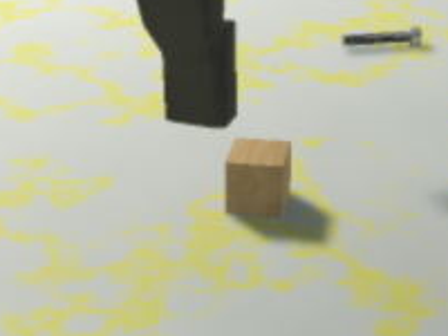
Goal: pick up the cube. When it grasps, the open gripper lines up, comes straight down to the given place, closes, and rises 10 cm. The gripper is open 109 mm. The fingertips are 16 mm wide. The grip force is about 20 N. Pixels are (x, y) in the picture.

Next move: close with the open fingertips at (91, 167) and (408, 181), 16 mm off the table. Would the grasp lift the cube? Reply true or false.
true
